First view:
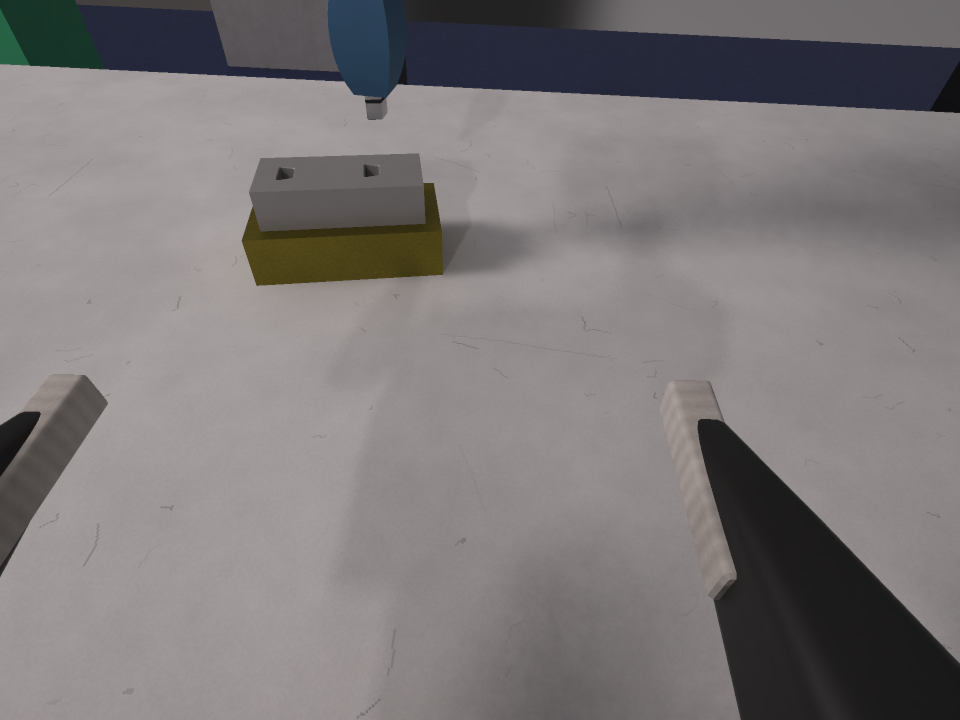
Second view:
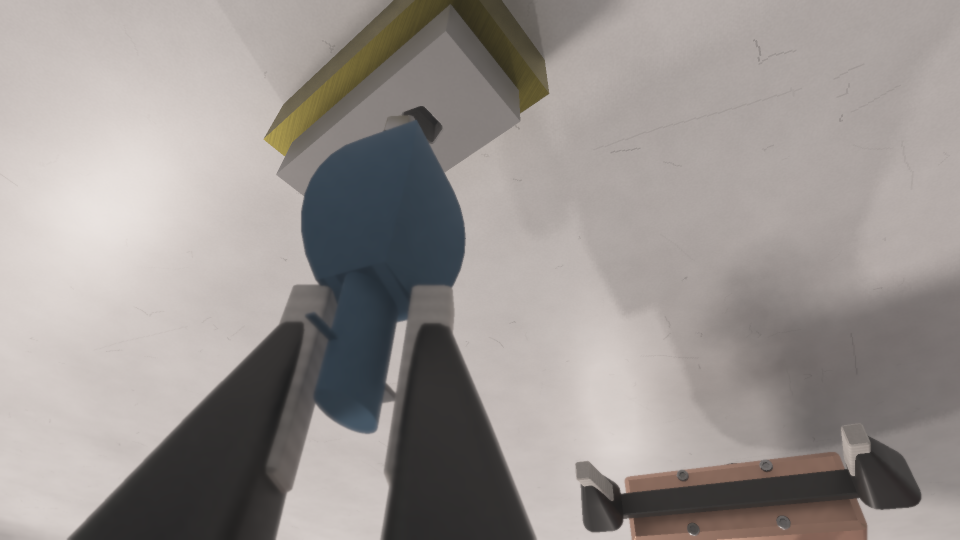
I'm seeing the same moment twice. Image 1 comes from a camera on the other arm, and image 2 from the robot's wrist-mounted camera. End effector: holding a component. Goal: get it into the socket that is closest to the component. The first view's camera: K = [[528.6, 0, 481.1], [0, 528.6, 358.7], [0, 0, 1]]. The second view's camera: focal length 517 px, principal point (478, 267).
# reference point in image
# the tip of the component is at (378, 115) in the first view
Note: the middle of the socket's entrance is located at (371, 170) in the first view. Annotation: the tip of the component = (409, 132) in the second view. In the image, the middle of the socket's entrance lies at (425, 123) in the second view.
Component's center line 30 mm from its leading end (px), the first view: (368, 22)
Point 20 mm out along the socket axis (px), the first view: (365, 117)
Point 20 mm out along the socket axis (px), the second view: (416, 170)
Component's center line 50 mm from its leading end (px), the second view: (368, 314)
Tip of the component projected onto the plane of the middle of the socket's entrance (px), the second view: (418, 92)
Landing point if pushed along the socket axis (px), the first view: (383, 161)
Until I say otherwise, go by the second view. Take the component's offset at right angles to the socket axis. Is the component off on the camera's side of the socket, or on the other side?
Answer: the camera's side
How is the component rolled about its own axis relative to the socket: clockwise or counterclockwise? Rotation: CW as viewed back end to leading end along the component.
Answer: Clockwise
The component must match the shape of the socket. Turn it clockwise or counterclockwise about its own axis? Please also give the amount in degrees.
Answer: Counterclockwise, 18 degrees
